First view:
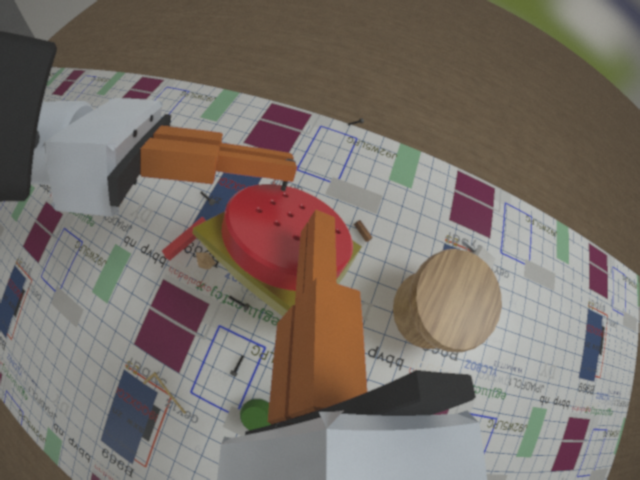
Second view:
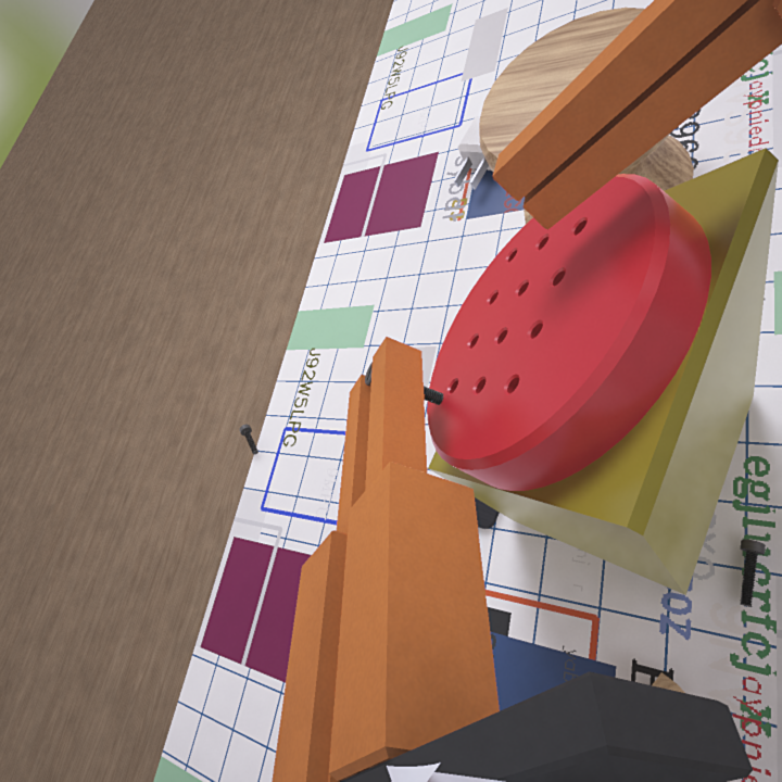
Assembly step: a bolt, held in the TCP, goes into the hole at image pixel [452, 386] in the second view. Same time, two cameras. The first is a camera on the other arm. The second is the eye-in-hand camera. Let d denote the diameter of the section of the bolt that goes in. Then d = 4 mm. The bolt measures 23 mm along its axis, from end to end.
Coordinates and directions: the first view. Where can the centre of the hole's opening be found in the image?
(285, 195)
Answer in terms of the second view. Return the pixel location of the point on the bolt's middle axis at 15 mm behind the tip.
(395, 382)
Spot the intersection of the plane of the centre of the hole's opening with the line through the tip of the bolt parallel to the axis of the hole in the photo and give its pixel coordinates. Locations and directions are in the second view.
(441, 399)
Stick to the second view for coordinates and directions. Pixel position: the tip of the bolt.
(440, 399)
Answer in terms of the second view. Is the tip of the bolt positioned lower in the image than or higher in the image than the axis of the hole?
Lower
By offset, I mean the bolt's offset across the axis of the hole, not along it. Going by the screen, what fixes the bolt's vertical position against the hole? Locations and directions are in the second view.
Bring it higher
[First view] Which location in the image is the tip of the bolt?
(283, 190)
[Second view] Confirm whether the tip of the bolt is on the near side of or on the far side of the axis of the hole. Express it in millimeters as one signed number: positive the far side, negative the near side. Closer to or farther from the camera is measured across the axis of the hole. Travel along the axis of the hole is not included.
2.1
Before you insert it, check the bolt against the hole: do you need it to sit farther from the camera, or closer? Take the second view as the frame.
Closer
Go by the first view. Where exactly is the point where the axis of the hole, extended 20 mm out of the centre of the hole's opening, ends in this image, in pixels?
(294, 171)
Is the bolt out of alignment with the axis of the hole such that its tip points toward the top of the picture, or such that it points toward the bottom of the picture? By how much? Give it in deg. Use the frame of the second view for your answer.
7.3 degrees up
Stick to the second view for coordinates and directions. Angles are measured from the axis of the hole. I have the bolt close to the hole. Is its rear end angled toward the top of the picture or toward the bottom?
Bottom
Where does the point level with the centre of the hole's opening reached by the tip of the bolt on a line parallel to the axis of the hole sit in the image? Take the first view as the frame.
(282, 190)
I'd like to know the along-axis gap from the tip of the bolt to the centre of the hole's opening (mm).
0.4
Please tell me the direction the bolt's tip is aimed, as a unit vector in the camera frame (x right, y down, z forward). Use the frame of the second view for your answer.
[0.89, 0.34, 0.31]
